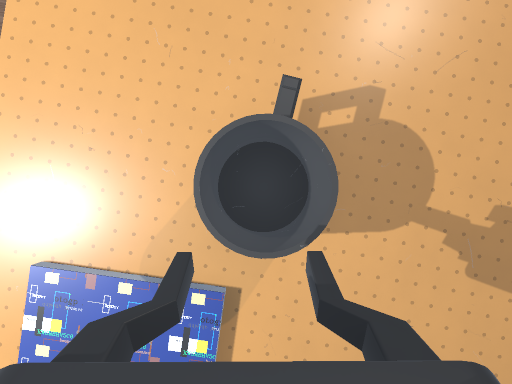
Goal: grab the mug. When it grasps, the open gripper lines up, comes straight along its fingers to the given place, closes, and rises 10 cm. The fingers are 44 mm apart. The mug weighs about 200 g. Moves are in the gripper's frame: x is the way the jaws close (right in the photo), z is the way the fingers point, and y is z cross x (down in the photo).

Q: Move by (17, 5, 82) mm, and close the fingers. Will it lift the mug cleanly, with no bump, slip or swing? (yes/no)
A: no
